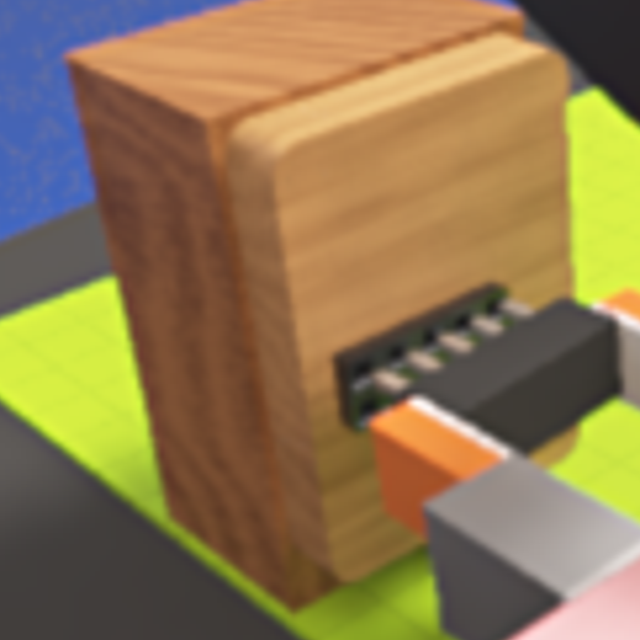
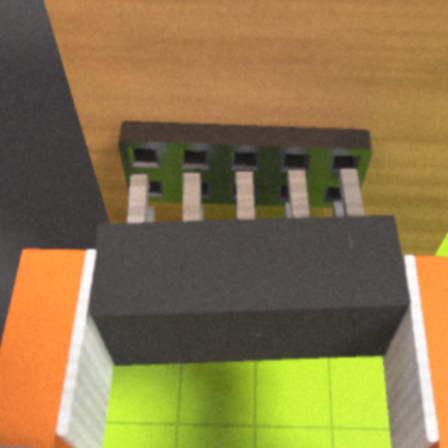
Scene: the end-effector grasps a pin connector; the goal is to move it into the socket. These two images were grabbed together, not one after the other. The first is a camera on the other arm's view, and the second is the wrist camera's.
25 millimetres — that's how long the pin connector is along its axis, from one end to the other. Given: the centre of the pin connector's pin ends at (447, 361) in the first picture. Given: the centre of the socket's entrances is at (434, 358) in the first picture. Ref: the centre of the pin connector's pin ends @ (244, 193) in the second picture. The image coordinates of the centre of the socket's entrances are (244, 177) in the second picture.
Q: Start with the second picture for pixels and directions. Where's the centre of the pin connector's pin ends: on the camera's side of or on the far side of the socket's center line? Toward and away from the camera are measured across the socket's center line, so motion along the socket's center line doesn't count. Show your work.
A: The second picture: leading end at (244, 193), socket at (244, 177)
The first picture: leading end at (447, 361), socket at (434, 358)
Let g be the gap along the axis, d the offset away from the second picture's camera, and s the offset to the right in the second picture
s ≈ 0.0 mm
In the second picture it looks 2.6 mm out along the axis: 0.78 g + 0.62 d = 2.6
In the first picture it looks -0.8 mm across the axis (down is positive): 0.71 d - 0.7 s = -0.8
Solving: g = 4.2 mm, d = -1.1 mm
Answer: Camera's side
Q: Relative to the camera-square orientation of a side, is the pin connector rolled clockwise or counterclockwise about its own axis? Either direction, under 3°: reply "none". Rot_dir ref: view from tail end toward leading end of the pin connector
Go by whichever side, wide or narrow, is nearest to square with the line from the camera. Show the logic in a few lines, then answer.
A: Across its leading end, its midline runs from (136, 196) to (351, 190)
Square to the camera, that would run from (136, 198) to (351, 188)
So it's rolled about 2° clockwise
Answer: none
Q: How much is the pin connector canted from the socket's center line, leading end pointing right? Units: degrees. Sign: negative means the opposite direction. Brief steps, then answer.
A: Leading end at (244, 193)
20 mm back along its center line: (249, 303)
If it were straight, that would be at (241, 305)
The difference has a component of 8.0 px right
At about 6.96 px/mm, that's 8.0 / 6.96 = 1.1 mm
Its tail end leans asin(1.1 / 20) = 3° that way, so its leading end points left
Answer: -3
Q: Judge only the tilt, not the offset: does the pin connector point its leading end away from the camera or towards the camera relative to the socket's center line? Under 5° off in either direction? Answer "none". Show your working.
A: If it were straight, the pin connector would be seen about 53° from end-on
It's seen about 51° from end-on
Its tail end leans 53 - 51 = 2° towards the camera, so its leading end points away from the camera
Answer: none
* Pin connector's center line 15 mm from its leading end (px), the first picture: (504, 386)
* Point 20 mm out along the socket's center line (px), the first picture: (504, 397)
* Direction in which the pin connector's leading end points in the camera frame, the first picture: [-0.74, -0.33, 0.59]
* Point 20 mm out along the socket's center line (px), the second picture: (241, 283)
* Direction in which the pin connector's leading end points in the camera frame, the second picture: [-0.04, -0.86, 0.51]
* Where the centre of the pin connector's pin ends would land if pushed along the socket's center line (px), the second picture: (244, 173)
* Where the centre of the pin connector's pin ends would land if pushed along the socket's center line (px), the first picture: (433, 354)
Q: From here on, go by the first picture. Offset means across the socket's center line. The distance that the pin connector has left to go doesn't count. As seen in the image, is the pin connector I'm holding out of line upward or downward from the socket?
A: upward
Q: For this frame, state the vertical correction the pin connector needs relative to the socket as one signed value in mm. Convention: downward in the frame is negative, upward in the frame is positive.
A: -0.8 mm
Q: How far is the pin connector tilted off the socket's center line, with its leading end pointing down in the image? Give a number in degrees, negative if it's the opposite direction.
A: 3
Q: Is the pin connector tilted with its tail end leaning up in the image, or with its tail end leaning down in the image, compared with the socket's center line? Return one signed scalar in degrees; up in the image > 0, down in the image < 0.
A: 3
